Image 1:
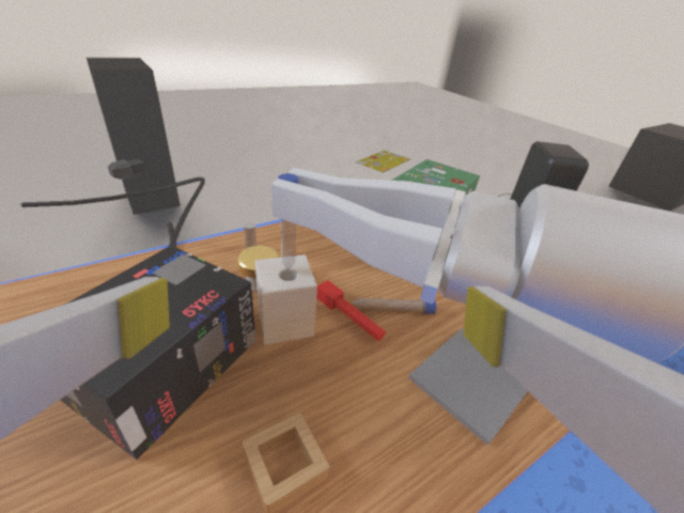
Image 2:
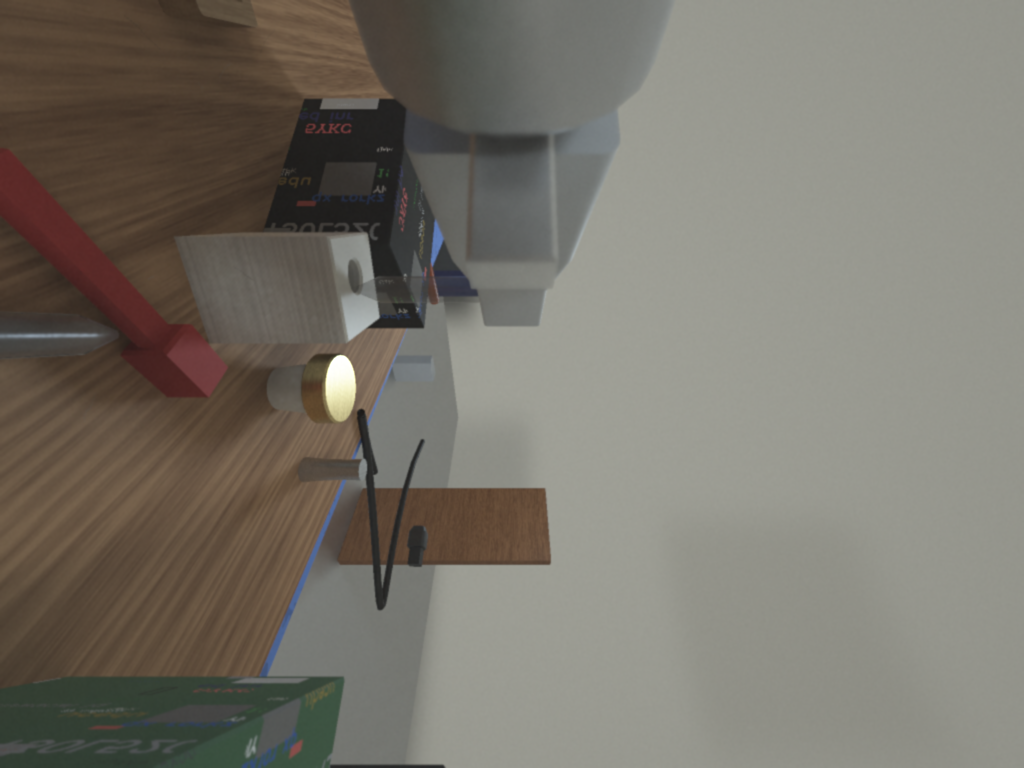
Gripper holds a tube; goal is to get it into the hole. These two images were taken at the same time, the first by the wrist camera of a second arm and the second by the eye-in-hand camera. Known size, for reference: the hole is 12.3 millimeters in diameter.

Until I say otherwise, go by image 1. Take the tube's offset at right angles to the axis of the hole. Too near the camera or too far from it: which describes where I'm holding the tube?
Too far from it.
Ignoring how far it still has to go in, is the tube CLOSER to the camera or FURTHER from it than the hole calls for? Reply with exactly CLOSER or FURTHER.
FURTHER
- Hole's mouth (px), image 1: (288,274)
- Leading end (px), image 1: (288,270)
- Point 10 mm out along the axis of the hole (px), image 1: (288,263)
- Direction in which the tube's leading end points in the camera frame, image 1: [-0.08, 0.81, 0.58]
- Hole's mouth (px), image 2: (355,276)
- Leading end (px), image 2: (357,289)
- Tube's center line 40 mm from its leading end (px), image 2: (461,289)
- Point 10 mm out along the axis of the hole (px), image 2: (381,276)
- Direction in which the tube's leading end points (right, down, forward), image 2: [-1.00, 0.00, 0.00]
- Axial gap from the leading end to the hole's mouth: 0 mm
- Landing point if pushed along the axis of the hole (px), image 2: (356,289)
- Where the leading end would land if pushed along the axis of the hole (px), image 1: (288,270)
